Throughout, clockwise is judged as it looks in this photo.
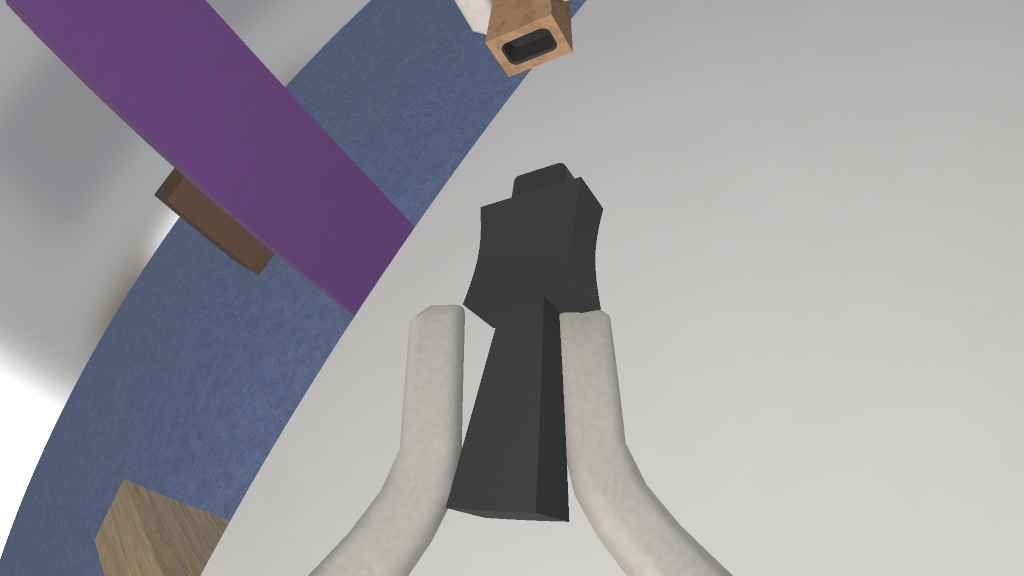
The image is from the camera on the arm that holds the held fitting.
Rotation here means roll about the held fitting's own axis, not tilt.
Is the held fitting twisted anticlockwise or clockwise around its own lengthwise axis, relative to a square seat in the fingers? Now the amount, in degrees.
31° anticlockwise
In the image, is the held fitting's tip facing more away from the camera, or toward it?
away
